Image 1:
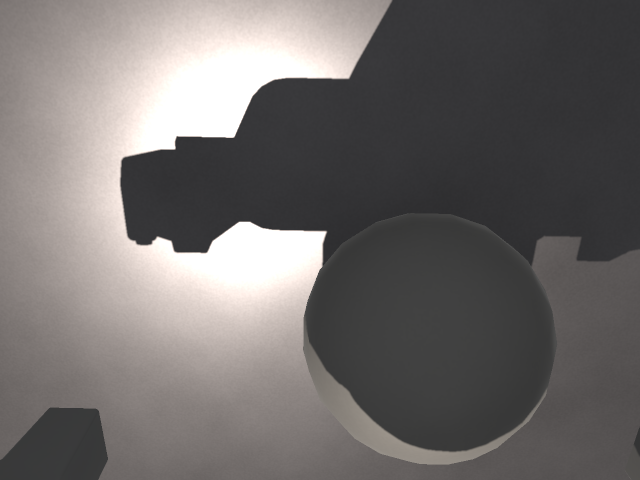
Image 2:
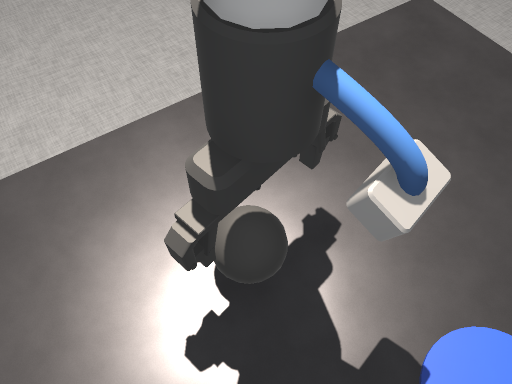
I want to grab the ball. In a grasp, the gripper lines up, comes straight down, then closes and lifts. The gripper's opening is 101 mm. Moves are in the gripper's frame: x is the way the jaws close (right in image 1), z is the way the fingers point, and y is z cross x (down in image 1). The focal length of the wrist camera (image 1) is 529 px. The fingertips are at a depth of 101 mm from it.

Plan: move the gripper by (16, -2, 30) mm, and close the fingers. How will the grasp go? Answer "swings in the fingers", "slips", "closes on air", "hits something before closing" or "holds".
holds
